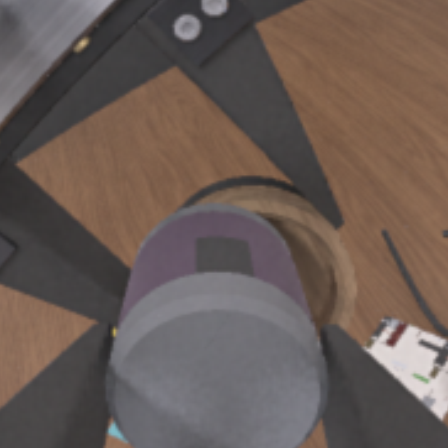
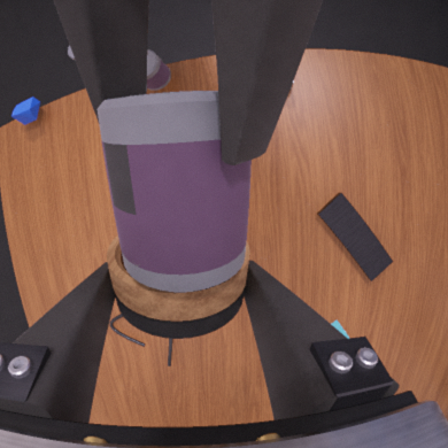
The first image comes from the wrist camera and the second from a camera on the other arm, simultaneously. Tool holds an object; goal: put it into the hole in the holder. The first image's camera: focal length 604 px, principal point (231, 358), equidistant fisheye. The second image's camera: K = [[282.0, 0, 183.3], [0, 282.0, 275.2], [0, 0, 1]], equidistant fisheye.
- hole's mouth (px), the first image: (254, 299)
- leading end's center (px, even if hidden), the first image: (213, 277)
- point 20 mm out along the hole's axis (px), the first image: (258, 338)
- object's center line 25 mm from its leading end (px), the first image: (215, 324)
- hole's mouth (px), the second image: (177, 245)
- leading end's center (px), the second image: (184, 256)
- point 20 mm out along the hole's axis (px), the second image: (176, 198)
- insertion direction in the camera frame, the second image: [0.02, 0.79, 0.61]
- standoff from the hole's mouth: 3.9 mm
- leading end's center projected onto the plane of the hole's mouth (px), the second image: (184, 265)
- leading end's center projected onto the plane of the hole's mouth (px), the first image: (213, 271)
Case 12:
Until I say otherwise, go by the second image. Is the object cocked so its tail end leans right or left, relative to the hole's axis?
left
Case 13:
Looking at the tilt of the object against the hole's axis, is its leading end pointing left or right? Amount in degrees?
2° right
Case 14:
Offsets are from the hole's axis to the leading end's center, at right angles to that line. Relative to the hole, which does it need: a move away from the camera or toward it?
away
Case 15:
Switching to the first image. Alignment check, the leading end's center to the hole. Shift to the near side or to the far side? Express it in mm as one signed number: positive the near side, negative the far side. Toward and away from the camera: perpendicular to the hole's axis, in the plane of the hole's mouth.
-9.0
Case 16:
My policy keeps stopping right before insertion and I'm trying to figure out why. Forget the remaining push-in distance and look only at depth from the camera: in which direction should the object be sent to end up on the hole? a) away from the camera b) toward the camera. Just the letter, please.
a
